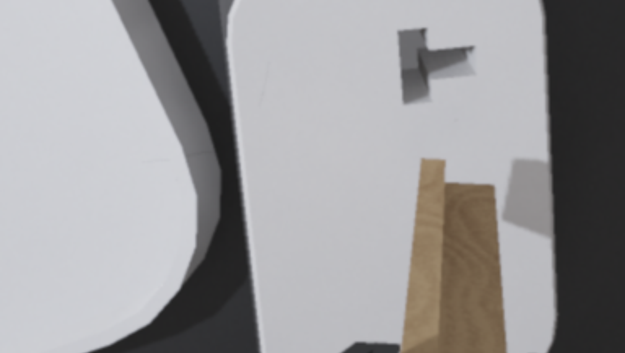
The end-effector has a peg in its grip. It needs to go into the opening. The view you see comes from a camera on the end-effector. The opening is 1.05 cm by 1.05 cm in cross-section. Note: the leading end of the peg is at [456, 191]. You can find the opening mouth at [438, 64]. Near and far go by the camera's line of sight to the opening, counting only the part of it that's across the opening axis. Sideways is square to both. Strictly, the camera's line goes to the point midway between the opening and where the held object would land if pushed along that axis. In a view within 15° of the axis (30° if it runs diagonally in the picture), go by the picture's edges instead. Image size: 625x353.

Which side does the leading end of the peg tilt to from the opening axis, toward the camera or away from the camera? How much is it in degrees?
Toward, 1°
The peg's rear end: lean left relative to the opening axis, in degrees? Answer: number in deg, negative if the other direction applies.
10
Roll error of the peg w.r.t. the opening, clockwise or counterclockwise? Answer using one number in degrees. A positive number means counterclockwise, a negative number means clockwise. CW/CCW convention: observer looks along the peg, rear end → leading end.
-6
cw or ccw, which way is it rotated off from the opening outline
cw
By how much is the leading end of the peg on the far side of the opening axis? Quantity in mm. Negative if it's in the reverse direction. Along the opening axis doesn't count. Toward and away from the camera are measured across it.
13.4
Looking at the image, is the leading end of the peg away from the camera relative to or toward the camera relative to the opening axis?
Away
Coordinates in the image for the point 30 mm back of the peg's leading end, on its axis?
[454, 348]
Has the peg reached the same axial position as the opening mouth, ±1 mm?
No
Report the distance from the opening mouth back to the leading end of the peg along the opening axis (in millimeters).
9.9 mm
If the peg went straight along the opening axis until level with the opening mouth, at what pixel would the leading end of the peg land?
[445, 162]
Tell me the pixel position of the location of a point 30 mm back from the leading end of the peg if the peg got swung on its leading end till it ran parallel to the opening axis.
[506, 321]
